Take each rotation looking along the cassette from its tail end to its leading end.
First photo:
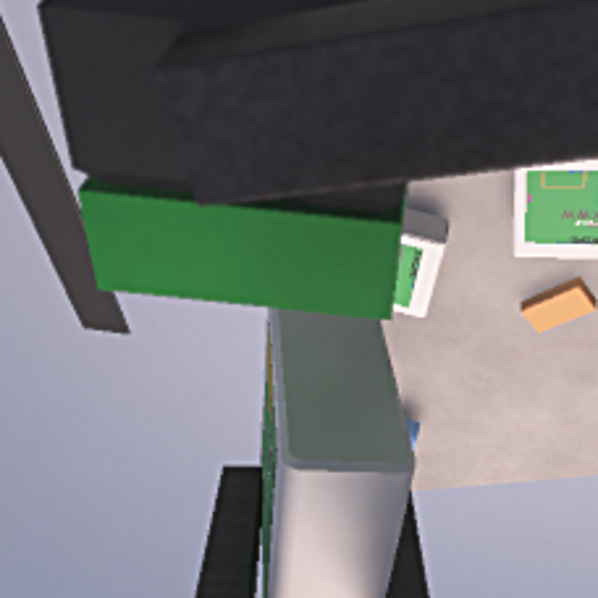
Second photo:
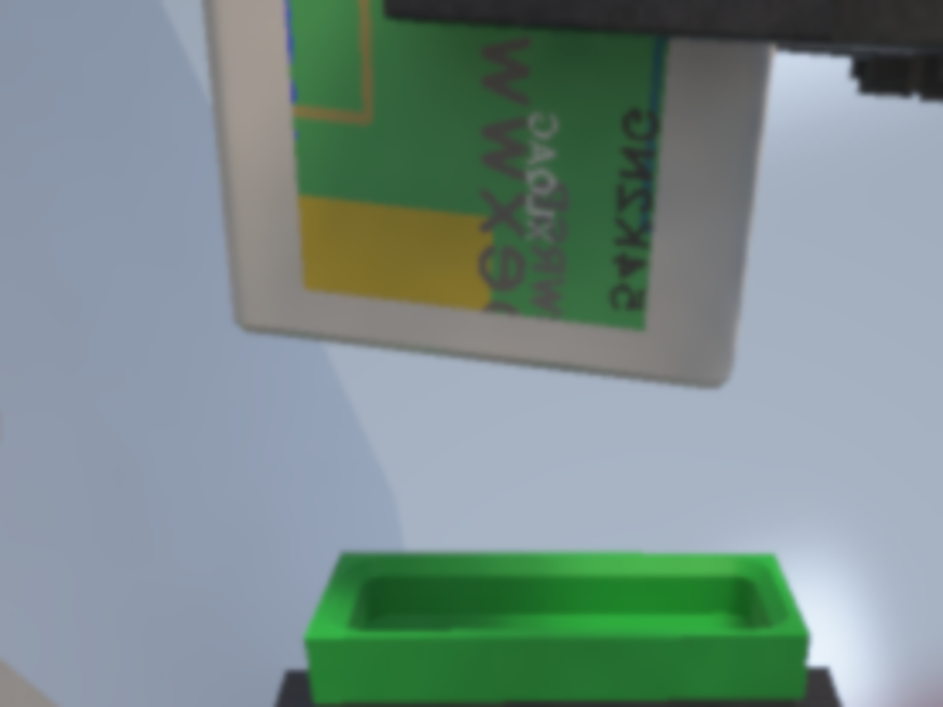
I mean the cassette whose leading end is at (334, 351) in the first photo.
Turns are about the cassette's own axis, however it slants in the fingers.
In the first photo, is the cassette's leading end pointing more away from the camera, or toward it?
Toward
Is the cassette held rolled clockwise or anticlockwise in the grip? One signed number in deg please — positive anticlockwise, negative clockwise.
-5
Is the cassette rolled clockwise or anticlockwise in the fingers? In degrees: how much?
Clockwise, 5°
